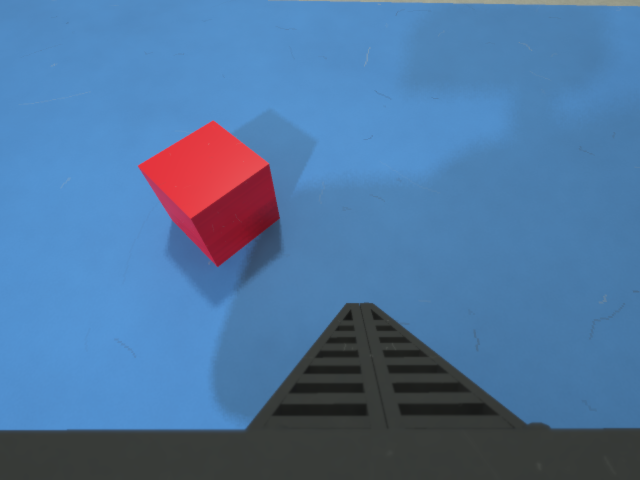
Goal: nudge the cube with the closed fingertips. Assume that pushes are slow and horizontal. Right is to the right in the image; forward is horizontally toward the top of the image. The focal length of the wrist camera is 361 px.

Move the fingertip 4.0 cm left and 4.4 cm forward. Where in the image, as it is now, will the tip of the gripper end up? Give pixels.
(246, 207)

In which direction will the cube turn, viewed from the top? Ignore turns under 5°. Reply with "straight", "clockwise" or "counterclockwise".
counterclockwise
